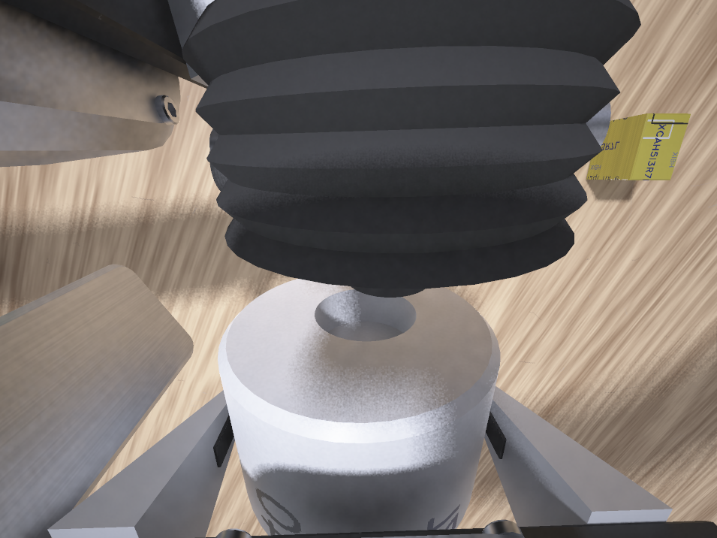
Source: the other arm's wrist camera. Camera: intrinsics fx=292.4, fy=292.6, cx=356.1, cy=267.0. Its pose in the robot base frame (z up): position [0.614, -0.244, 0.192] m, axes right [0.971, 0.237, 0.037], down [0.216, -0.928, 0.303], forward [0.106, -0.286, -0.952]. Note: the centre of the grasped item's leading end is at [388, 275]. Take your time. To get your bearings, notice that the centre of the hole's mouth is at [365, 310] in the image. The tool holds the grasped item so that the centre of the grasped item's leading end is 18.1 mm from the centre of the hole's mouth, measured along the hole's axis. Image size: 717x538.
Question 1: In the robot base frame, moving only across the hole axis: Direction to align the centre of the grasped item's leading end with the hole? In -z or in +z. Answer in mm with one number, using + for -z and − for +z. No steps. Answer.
18.3
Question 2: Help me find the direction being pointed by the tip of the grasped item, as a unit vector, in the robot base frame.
[0.27, -0.95, -0.13]
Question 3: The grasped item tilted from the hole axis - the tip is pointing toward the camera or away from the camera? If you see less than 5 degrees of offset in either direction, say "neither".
neither
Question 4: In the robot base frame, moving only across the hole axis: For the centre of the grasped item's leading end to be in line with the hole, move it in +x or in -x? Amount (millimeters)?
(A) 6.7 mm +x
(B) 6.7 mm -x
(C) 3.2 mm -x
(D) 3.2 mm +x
C
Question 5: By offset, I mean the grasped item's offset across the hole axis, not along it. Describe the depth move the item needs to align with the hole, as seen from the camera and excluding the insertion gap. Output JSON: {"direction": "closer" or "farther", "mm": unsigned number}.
{"direction": "farther", "mm": 18.0}
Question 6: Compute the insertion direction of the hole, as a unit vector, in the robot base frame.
[0.25, -0.97, -0.07]
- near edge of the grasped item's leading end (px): [389, 297]
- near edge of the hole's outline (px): [363, 341]
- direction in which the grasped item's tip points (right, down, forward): [0.03, 0.90, 0.43]
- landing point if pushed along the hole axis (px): [385, 356]
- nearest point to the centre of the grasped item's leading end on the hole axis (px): [365, 245]
